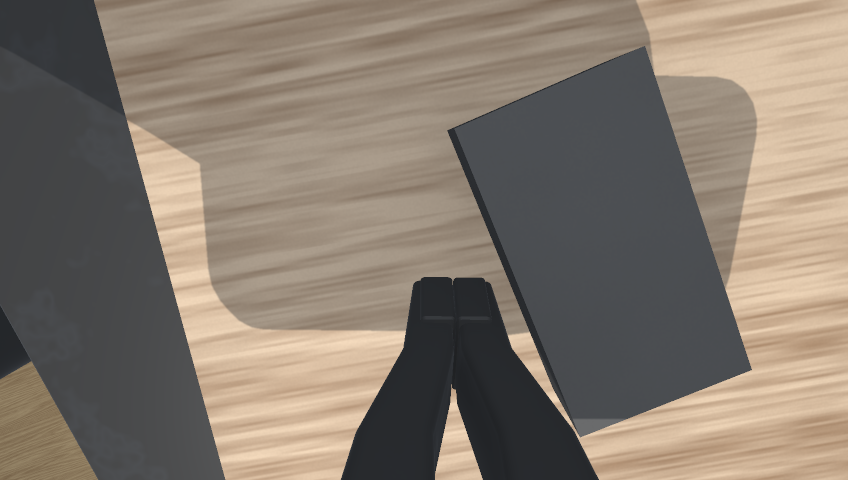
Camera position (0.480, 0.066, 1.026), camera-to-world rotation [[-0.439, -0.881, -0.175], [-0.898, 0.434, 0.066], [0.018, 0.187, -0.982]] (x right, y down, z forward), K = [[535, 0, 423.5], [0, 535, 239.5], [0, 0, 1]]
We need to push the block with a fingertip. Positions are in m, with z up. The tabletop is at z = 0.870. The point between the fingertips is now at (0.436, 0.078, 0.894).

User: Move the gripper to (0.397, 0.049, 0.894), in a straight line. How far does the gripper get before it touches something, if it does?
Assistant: About 0.010 m
